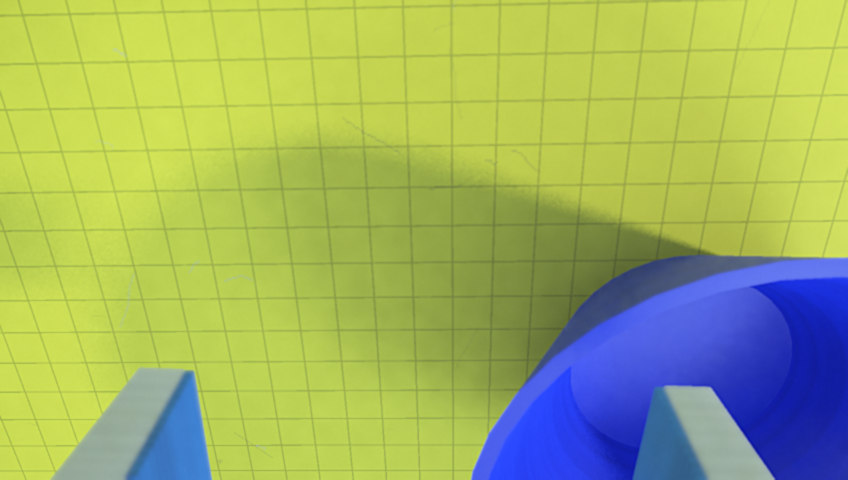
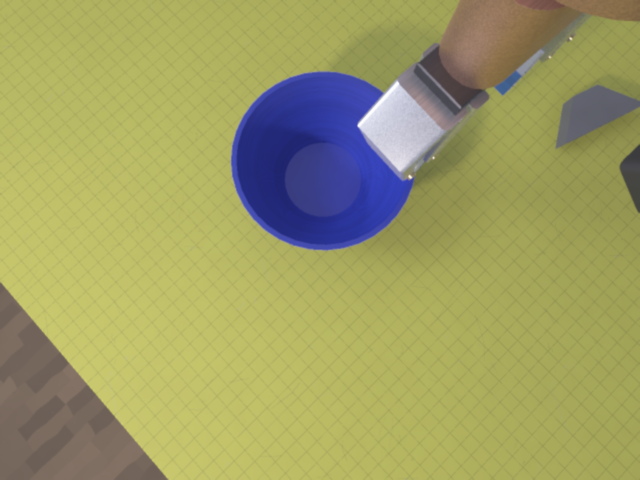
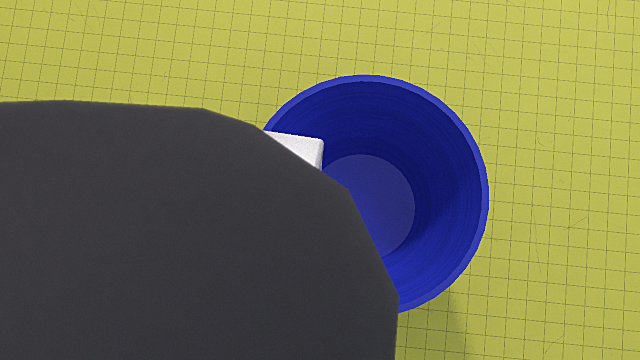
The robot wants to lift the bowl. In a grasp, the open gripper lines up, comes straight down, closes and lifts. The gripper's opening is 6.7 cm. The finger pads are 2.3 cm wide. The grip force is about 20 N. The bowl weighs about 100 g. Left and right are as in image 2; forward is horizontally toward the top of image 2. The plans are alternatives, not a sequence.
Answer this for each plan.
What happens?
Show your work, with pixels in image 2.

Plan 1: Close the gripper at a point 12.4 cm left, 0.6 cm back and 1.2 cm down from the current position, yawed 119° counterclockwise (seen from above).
Open fingertips: (194, 118) and (293, 154)
Their height above the table: 5.7 cm
Way in: clear.
Between the pads: nothing. They close 0.5 cm short of it.
Answer: The fingers miss it, and close on air.

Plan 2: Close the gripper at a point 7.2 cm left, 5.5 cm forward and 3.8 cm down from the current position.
Open fingertips: (289, 97) and (360, 39)
Their height above the table: 3.1 cm
Way in: a finger hits the bowl at (286, 80).
Answer: A finger hits the bowl on the way in.
